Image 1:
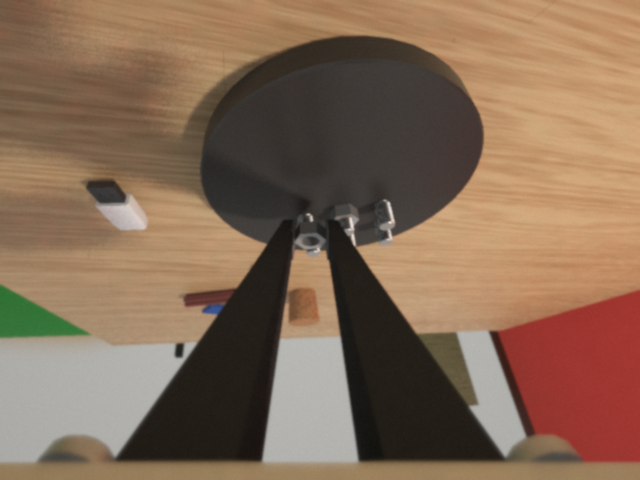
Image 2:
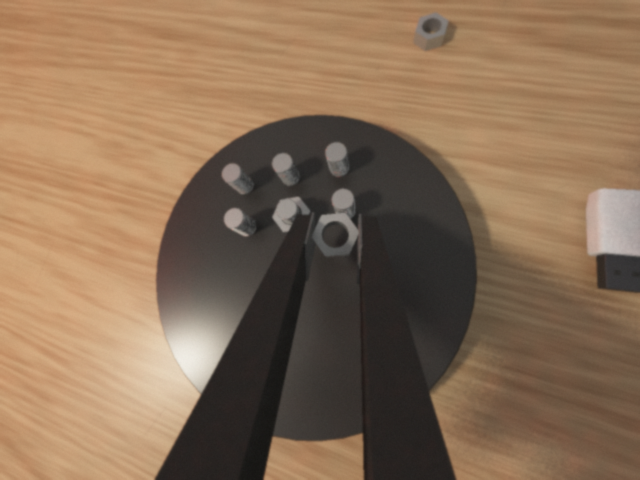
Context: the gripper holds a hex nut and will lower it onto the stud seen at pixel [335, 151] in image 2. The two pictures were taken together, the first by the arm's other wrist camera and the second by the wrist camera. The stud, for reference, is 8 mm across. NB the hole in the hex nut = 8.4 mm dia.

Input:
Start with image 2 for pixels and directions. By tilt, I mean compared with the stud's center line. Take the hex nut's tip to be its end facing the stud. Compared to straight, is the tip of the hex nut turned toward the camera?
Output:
No
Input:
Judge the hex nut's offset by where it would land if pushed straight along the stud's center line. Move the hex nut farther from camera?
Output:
Yes
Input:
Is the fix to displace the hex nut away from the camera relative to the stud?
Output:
Yes
